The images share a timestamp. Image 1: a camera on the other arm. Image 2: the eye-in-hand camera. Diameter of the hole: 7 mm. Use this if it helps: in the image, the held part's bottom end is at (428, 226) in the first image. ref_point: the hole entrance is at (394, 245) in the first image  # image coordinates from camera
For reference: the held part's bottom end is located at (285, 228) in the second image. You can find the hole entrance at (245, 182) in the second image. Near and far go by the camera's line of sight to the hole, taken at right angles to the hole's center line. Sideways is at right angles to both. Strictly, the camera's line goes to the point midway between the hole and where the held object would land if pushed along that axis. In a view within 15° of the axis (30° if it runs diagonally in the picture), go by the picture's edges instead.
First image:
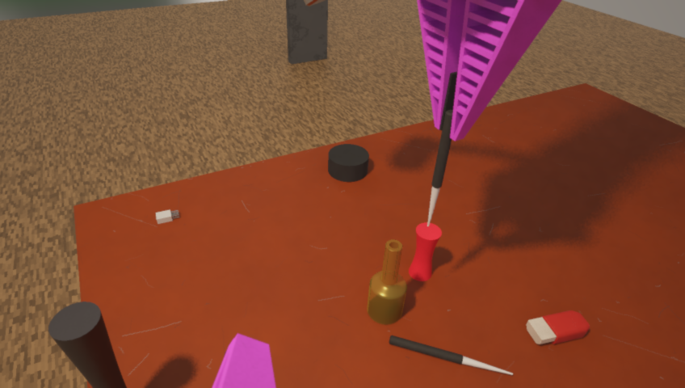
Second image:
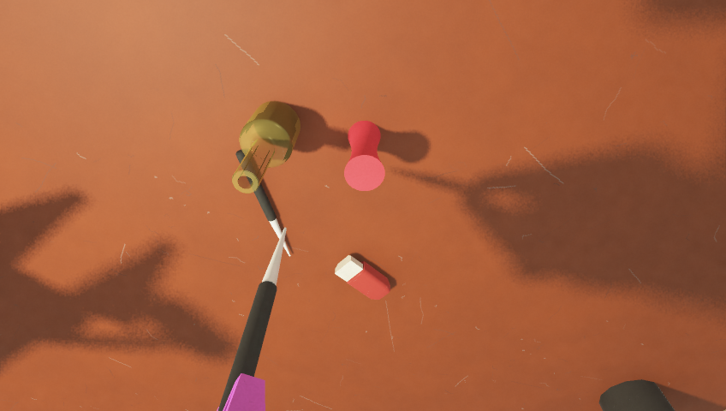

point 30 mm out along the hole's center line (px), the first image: (398, 214)
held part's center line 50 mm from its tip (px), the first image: (439, 169)
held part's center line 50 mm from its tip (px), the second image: (260, 314)
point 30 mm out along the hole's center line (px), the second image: (225, 219)
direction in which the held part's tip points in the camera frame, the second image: [0.00, -0.55, 0.84]
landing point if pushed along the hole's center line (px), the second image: (290, 212)
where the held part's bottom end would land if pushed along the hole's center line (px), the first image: (425, 239)
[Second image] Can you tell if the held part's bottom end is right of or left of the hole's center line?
right
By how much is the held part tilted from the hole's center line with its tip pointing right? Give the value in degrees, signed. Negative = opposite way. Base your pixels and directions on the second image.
0
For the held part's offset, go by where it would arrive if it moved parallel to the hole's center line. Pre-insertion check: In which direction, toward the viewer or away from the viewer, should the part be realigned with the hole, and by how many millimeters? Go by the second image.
Toward the viewer, 6.9 mm
